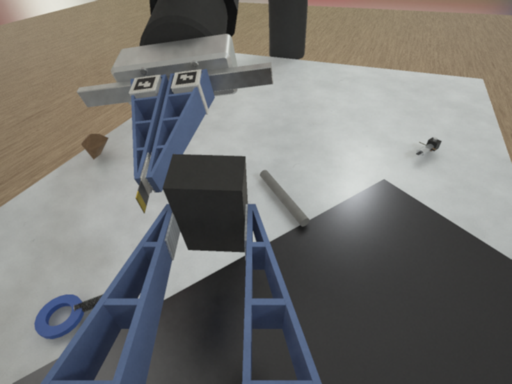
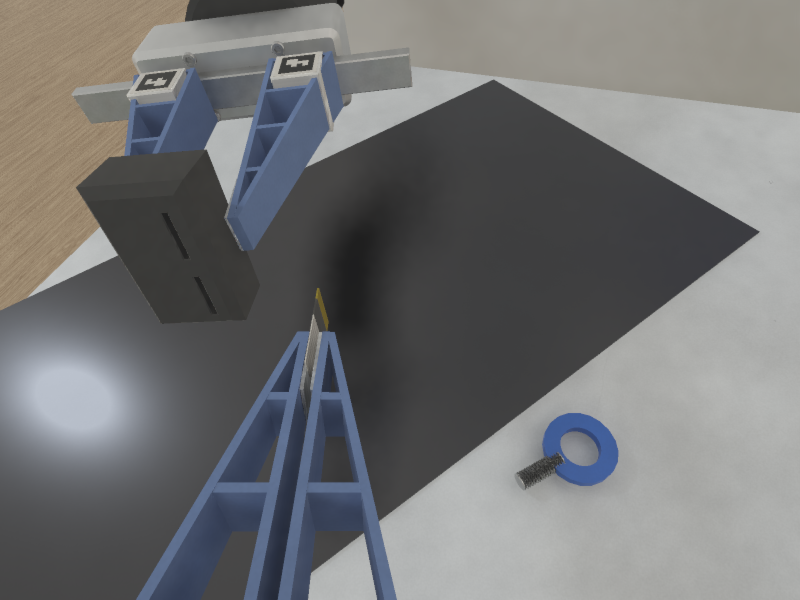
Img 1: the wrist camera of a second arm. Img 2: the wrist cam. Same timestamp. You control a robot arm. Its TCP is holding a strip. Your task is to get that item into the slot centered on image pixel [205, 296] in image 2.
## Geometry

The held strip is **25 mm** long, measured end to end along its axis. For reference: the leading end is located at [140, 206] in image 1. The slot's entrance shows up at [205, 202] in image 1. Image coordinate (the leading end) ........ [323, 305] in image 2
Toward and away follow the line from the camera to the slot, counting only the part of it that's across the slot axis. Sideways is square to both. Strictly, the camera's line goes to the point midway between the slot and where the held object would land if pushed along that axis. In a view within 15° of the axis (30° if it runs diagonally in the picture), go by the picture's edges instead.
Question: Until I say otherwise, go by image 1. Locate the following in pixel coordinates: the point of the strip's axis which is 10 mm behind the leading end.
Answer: [144, 188]
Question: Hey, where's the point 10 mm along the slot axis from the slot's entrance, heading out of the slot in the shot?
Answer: [208, 184]
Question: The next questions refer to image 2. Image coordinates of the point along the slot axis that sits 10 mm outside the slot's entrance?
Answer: [192, 323]
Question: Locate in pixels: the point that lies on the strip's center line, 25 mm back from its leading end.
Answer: [311, 379]
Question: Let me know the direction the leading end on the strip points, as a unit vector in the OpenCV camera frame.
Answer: [-0.01, -0.67, 0.74]
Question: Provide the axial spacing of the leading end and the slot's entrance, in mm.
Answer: 0.2 mm
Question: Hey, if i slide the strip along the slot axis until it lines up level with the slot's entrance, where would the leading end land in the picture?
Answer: [323, 305]
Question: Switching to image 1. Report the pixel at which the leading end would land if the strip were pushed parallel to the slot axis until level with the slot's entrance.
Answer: [140, 206]
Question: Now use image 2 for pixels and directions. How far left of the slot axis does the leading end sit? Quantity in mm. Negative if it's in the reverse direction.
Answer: -29.3
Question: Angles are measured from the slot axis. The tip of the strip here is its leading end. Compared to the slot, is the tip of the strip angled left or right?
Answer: Left.
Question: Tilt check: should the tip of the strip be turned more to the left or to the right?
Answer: right
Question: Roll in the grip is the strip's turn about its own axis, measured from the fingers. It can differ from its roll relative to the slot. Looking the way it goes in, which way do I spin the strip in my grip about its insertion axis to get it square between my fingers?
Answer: Clockwise
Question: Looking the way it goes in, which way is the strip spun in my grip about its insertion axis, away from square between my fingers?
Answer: Counterclockwise
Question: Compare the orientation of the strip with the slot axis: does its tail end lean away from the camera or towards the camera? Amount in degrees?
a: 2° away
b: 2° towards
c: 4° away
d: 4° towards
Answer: b
